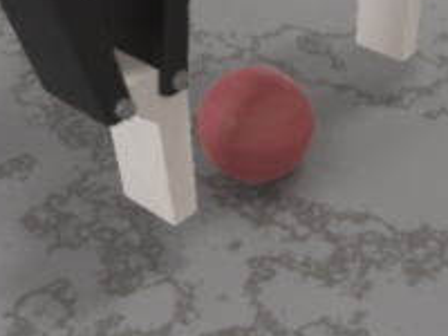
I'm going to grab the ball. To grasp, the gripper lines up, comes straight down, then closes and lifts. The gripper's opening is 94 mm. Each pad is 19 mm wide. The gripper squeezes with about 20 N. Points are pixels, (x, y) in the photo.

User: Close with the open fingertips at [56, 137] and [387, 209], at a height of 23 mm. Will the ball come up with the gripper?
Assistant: No
